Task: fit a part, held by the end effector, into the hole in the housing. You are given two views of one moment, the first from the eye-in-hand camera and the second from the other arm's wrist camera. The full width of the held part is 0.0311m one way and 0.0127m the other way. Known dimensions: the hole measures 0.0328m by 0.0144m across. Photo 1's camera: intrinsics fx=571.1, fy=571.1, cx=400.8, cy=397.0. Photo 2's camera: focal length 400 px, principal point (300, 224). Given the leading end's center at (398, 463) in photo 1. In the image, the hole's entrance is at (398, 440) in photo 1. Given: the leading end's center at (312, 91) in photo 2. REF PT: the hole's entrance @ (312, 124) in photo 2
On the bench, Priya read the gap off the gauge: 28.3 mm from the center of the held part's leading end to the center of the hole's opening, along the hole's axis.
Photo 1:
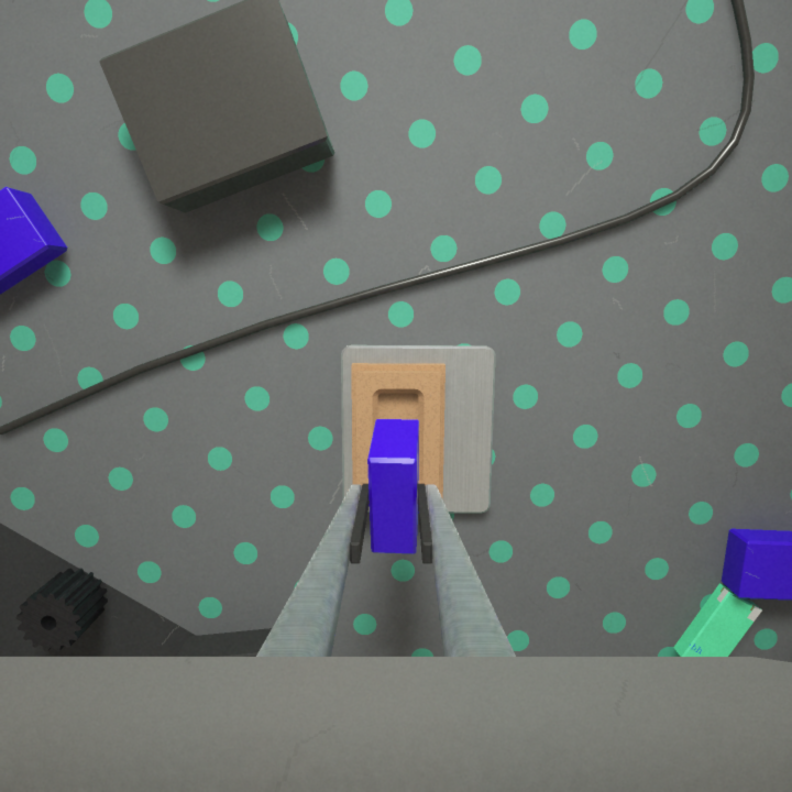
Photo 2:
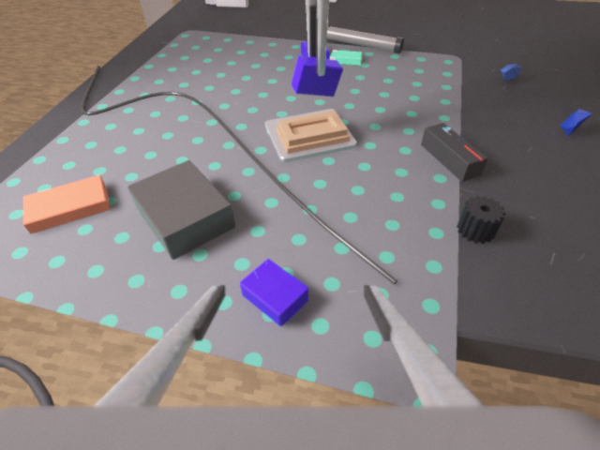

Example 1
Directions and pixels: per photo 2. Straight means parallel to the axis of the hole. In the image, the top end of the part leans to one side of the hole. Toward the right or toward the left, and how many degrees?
Toward the right, 16°
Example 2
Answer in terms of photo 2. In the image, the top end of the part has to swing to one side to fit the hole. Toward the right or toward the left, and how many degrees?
Toward the left, 16°
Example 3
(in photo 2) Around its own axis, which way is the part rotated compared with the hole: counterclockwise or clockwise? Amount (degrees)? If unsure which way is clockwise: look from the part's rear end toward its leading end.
0°
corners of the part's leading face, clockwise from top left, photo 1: (378, 419), (416, 420), (416, 503), (380, 502)
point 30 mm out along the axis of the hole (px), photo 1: (397, 465)
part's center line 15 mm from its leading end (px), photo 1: (394, 492)
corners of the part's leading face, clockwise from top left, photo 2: (291, 86), (327, 89), (332, 97), (296, 94)
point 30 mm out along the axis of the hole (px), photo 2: (312, 89)
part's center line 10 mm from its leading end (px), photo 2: (316, 79)
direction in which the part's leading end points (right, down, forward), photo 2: [-0.25, 0.68, 0.69]
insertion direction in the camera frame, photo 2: [0.02, 0.68, 0.73]
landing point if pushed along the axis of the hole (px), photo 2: (312, 124)
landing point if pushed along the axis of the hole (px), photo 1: (398, 440)
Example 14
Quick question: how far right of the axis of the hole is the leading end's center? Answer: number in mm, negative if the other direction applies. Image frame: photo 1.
0.2
